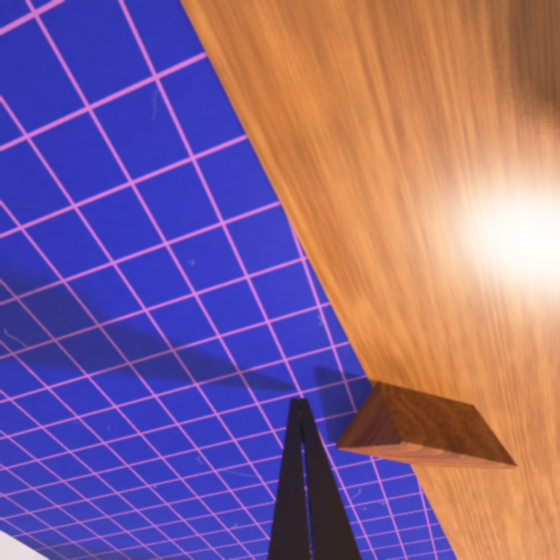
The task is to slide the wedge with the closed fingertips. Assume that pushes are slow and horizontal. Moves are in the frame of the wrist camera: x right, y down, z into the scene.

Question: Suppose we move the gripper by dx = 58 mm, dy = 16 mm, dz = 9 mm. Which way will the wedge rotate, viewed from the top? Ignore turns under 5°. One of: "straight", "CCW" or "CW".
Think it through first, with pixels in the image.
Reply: The push goes from (298, 400) to (407, 423).
In the image, it goes mostly right.
The center of mass is at (417, 435). Projected to the push's height, it's at (412, 425).
The push's line passes through the center of mass.
Pushing right, through the center of mass, slides it with almost no turn.
Answer: straight
